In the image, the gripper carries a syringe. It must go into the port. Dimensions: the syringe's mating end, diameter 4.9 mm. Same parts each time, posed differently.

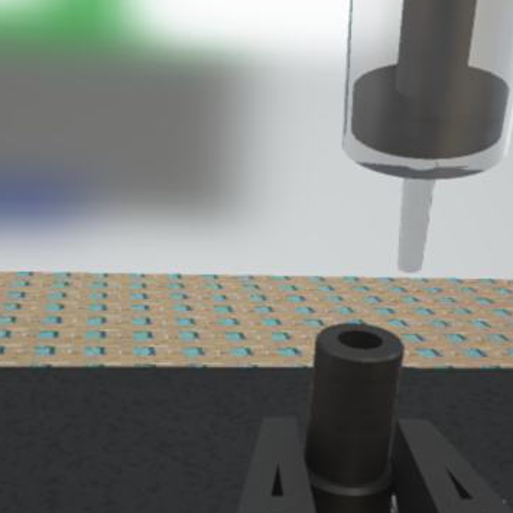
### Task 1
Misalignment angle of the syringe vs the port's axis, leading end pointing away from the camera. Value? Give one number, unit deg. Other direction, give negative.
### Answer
13

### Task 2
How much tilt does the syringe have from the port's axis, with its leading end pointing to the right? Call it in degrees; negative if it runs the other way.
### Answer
2

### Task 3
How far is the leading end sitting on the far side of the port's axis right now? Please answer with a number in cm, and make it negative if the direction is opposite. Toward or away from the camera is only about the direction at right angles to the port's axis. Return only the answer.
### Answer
2.95

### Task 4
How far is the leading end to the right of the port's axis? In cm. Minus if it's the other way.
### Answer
0.55

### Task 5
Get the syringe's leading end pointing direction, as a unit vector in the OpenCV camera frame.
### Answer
[0.06, 0.79, 0.61]

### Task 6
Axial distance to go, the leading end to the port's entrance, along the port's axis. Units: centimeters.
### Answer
0.08 cm

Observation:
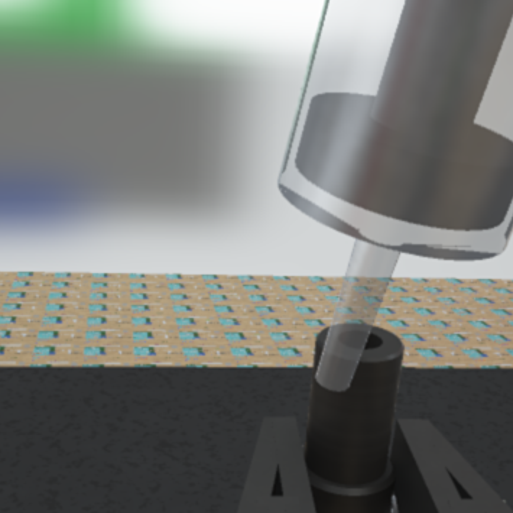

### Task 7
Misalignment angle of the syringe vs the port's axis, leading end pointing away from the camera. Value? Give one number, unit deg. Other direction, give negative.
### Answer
3

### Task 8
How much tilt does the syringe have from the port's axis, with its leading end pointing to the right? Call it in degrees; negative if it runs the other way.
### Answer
-11

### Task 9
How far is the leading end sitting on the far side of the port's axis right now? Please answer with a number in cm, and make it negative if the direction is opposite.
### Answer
-1.68

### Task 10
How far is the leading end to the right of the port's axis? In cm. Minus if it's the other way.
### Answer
-0.27

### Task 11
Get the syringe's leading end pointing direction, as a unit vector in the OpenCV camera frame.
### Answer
[-0.20, 0.84, 0.50]

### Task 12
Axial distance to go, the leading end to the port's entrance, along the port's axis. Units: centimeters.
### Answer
0.19 cm
